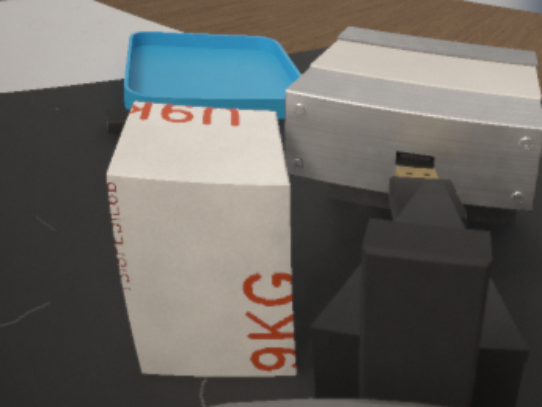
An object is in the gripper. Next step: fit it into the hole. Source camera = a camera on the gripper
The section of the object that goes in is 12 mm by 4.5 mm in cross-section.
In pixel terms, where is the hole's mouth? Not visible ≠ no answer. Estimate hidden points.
(414, 160)
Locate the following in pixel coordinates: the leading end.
(415, 174)
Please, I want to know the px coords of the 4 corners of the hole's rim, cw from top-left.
(396, 150), (435, 156), (433, 170), (395, 164)
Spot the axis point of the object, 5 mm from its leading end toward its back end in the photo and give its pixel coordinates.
(417, 180)
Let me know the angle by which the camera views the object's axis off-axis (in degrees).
22 deg
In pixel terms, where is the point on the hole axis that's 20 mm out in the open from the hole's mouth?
(405, 188)
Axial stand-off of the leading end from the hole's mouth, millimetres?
11 mm
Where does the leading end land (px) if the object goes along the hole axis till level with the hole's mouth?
(419, 160)
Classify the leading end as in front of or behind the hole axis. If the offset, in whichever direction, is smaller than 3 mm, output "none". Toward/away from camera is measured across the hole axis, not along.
none
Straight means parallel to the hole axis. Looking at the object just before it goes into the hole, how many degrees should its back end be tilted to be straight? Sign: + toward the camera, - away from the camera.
-9°
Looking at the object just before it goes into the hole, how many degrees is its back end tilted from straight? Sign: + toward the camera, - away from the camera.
+9°
